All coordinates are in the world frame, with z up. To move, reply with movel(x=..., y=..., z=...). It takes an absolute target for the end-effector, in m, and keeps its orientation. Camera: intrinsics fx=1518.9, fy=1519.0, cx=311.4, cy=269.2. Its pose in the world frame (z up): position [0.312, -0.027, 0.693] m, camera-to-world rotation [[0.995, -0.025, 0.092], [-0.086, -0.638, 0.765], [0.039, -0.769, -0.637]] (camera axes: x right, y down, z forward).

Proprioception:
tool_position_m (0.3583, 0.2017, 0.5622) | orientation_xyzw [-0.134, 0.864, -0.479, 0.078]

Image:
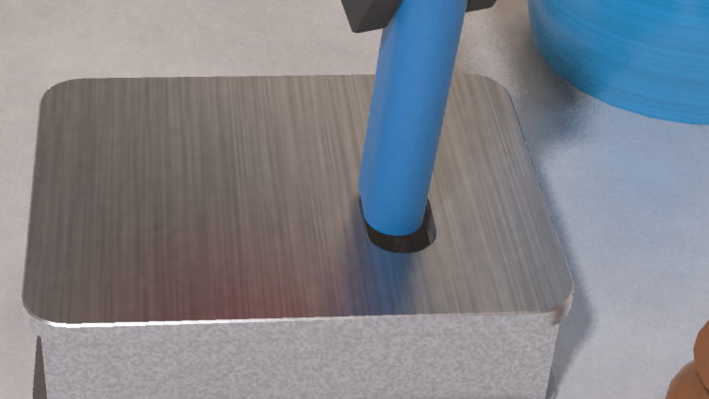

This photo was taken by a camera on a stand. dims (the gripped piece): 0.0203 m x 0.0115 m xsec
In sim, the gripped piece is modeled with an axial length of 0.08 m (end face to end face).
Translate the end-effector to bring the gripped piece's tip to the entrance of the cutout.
movel(x=0.3593, y=0.1979, z=0.5612)
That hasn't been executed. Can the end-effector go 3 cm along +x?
movel(x=0.3883, y=0.2017, z=0.5622)
